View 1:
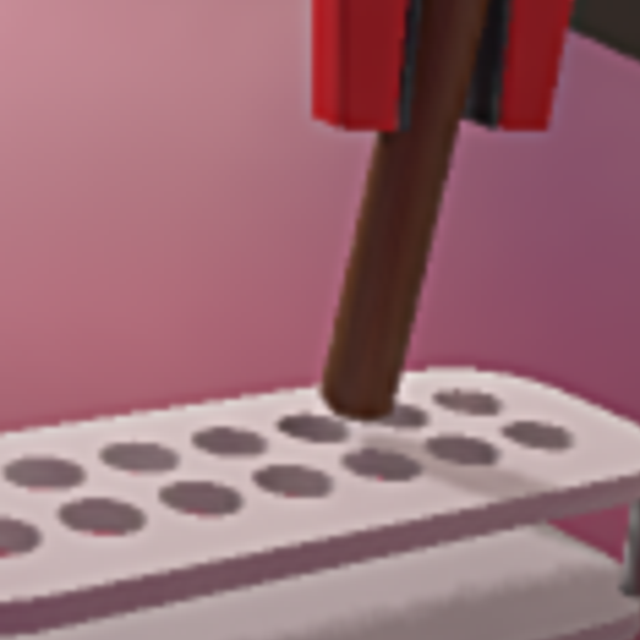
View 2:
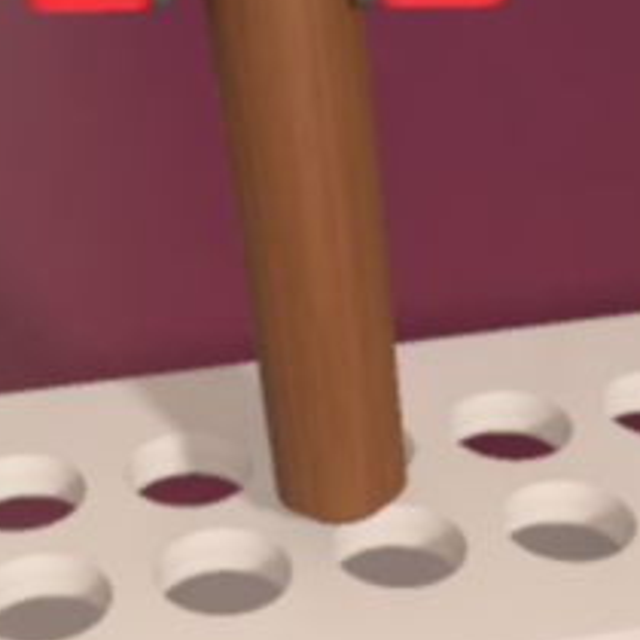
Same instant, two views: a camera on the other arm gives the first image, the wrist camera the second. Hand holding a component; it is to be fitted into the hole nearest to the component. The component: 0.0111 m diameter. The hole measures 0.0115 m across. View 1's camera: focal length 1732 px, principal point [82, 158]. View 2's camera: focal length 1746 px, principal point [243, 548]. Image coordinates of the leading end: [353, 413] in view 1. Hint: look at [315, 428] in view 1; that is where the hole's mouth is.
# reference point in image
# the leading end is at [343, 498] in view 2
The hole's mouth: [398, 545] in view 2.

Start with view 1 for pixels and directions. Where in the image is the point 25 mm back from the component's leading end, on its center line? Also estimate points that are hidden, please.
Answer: [390, 248]
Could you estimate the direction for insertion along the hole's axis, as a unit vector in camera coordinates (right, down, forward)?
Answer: [-0.06, 0.98, 0.21]
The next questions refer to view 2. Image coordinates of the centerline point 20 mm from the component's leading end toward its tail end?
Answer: [317, 286]
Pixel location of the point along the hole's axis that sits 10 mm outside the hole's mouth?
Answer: [403, 446]
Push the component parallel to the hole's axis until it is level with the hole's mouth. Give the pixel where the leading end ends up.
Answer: [342, 527]
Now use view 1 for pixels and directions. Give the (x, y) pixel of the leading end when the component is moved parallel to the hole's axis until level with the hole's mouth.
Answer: [351, 432]
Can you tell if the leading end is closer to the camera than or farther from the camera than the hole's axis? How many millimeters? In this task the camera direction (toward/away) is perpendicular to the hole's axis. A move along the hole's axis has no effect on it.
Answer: 0.2 mm closer
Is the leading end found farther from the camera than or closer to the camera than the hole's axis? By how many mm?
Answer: 0.2 mm closer
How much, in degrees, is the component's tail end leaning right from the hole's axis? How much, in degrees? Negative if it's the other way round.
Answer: 7
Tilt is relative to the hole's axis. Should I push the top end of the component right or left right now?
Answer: Left
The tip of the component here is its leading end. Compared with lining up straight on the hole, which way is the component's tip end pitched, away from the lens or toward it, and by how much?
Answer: Toward the lens, 2°
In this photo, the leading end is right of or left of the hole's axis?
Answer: Right
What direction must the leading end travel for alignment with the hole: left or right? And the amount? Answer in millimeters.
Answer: 5.3 mm left
